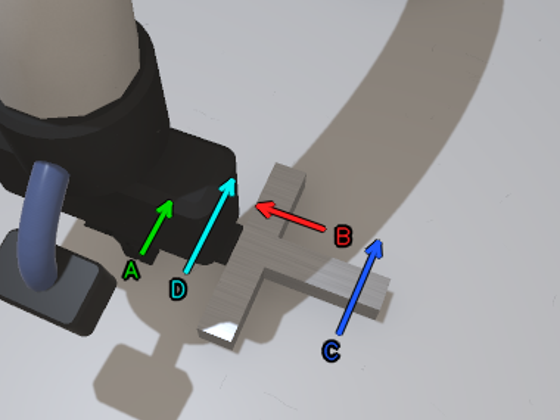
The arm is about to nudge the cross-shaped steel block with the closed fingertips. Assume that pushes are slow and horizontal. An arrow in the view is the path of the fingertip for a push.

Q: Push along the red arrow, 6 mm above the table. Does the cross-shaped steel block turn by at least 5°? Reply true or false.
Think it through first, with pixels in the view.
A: The push goes from (323, 229) to (259, 206).
In the view, it goes mostly left.
The center of mass is at (254, 252).
The push's line passes above the center of mass.
Pushing left, above the center of mass, turns it counterclockwise.
Answer: true
